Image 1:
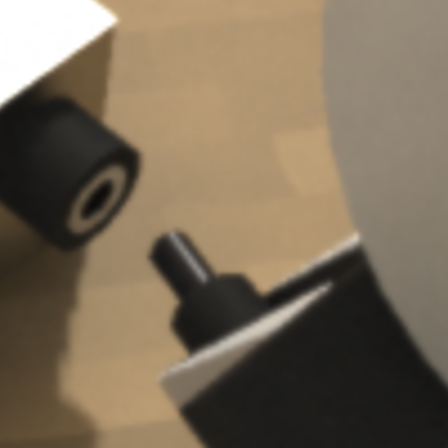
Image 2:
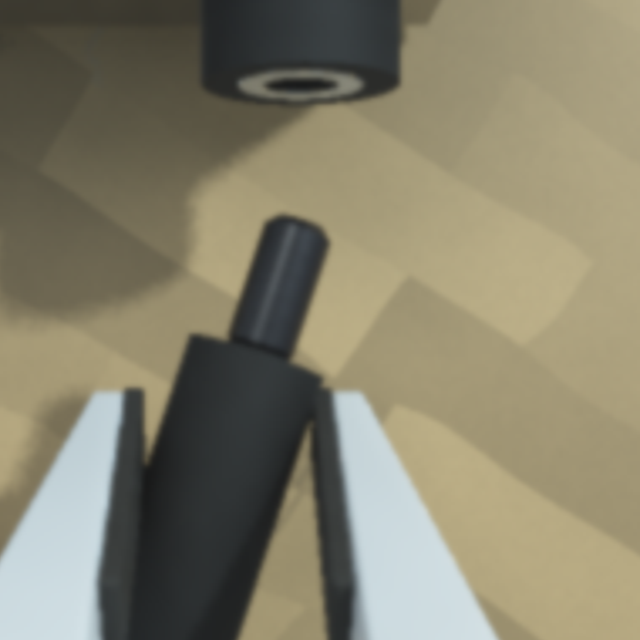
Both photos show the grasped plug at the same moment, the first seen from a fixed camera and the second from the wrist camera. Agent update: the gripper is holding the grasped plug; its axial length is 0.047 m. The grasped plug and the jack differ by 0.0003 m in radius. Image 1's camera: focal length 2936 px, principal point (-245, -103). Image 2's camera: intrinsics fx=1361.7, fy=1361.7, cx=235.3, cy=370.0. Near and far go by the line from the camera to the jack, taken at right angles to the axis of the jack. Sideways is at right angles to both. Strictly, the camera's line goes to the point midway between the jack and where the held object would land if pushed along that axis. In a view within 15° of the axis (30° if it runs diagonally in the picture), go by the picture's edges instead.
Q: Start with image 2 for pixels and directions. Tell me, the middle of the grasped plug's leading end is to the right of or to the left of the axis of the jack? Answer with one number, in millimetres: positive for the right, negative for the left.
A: 0.0
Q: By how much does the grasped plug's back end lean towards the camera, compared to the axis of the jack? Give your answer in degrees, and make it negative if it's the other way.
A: 5
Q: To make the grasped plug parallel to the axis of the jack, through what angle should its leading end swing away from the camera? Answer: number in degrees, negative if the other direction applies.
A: -5
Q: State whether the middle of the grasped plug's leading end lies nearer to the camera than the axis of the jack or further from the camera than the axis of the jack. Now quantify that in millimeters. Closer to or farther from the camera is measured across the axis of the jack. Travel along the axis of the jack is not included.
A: 1.7 mm nearer
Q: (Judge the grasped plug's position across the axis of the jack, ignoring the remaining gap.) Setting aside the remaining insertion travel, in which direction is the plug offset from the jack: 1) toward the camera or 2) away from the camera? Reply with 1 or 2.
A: 1
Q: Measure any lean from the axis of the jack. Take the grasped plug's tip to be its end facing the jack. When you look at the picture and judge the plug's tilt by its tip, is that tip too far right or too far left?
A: The tip is too far right.
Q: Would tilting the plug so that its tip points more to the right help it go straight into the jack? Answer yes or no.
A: no
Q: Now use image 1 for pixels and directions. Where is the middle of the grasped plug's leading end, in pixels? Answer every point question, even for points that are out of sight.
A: (165, 243)
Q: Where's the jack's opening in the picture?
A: (97, 199)
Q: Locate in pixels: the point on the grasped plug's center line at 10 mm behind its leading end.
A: (207, 301)
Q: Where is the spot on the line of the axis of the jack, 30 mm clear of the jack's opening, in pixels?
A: (284, 346)
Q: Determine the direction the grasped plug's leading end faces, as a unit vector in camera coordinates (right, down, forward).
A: [-0.40, -0.59, 0.70]
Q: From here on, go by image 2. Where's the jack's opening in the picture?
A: (300, 85)
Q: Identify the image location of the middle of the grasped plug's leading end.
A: (300, 222)
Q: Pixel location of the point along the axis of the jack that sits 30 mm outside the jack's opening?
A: (301, 464)
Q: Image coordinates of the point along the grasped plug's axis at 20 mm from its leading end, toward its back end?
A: (220, 467)
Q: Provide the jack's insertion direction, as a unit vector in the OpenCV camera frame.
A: [0.00, -1.00, 0.01]
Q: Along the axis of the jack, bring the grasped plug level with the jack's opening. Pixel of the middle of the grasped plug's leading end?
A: (300, 80)
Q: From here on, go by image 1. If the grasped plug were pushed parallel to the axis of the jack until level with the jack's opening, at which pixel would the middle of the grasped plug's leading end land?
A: (97, 191)
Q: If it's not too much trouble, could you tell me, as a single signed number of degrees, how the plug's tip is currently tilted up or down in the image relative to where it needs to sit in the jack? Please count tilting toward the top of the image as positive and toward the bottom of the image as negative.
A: +13°
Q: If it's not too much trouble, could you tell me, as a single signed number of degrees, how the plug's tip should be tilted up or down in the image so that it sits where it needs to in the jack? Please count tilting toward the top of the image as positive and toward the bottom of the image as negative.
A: -13°
